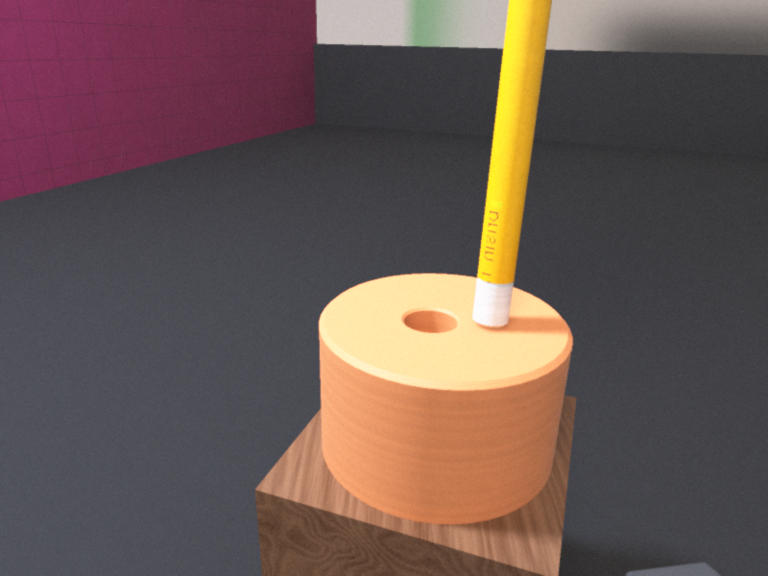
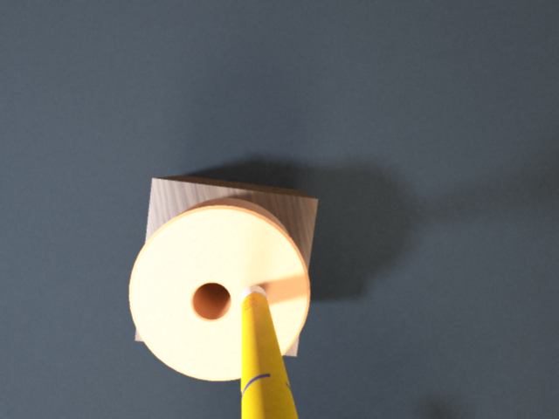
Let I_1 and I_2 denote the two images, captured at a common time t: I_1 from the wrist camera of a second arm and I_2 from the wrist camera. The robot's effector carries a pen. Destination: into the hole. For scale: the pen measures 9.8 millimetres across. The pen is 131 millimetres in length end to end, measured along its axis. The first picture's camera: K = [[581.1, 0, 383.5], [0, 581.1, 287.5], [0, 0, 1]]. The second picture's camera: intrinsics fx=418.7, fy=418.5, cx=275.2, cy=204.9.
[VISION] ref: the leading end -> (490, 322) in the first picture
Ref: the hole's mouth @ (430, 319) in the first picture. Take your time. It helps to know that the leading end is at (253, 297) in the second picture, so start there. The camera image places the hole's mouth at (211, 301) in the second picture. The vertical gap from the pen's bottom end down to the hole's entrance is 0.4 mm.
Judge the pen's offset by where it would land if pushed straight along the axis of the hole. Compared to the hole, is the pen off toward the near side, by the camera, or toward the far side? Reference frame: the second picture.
Toward the near side, 3.7 mm.
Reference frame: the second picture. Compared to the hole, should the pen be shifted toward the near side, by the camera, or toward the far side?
Toward the far side, 3.7 mm.
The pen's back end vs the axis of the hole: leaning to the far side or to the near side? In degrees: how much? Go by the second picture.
Near side, 4°
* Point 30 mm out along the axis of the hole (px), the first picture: (436, 217)
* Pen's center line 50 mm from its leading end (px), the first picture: (513, 139)
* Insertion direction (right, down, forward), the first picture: [-0.02, 0.92, 0.39]
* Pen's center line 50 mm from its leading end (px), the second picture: (259, 340)
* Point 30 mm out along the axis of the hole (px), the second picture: (203, 331)
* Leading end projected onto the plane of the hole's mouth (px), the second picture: (253, 296)
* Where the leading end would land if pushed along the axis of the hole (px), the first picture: (489, 323)
